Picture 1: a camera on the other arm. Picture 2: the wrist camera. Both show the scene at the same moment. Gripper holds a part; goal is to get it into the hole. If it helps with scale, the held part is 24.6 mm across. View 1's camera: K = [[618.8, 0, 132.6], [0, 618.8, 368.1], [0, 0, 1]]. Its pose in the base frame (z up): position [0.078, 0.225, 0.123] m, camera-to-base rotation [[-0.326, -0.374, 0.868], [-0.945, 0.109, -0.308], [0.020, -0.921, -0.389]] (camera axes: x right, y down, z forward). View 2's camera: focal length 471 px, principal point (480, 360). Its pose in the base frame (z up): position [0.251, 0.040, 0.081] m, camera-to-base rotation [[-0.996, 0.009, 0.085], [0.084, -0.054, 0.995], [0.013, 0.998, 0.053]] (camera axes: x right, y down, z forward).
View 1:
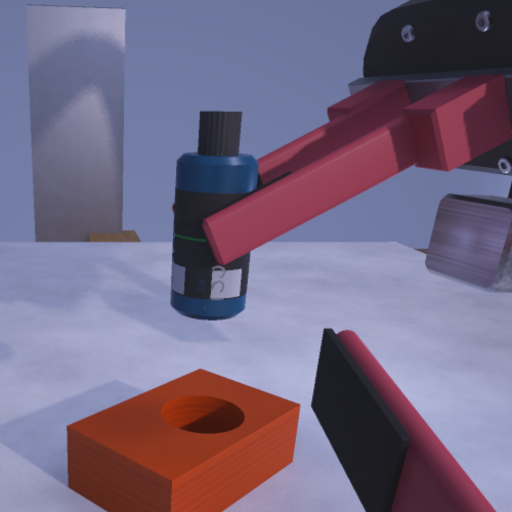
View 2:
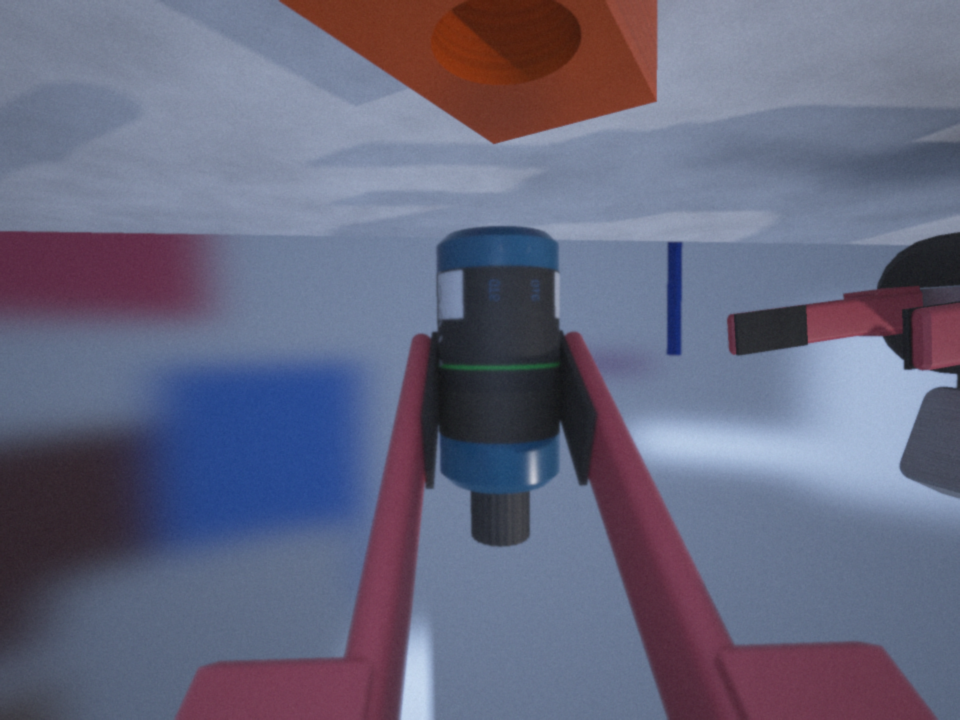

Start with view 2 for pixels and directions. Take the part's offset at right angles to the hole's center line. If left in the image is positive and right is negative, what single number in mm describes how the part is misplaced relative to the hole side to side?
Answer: +2.1 mm
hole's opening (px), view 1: (202, 413)
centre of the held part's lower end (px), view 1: (207, 310)
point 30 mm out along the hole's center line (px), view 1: (208, 333)
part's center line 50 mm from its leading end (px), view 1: (218, 151)
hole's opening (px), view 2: (505, 45)
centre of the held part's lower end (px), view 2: (497, 237)
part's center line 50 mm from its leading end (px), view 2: (499, 481)
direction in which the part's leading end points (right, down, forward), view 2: [-0.01, -1.00, -0.05]
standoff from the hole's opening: 37.3 mm
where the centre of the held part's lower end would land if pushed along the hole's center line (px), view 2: (495, 46)
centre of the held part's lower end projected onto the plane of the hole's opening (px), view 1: (200, 410)
